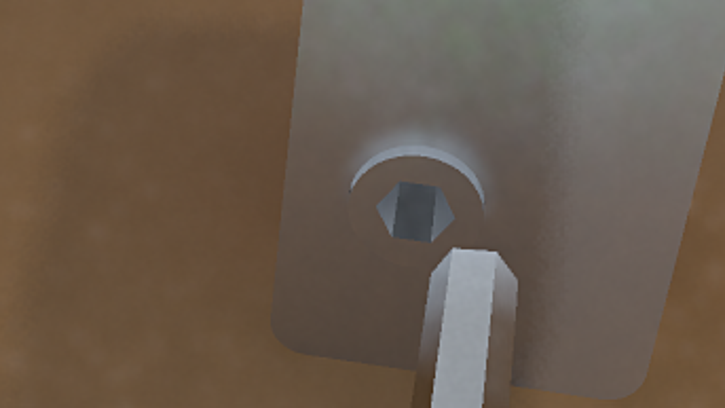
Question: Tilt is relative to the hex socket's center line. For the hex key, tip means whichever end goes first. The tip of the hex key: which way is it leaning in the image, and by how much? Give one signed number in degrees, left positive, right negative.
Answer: -2°
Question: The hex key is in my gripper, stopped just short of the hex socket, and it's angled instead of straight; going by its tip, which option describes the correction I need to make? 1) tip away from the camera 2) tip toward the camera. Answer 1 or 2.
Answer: 1
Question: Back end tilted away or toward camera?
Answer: away
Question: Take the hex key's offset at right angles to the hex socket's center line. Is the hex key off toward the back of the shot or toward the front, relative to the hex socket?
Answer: Toward the front
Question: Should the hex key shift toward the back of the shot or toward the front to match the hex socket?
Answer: Toward the back
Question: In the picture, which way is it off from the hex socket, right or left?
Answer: right
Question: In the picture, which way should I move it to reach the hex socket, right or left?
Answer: left
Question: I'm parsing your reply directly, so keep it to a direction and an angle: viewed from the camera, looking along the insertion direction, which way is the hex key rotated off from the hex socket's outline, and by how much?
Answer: counterclockwise 8°
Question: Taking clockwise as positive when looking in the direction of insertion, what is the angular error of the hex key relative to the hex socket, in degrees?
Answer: -8°
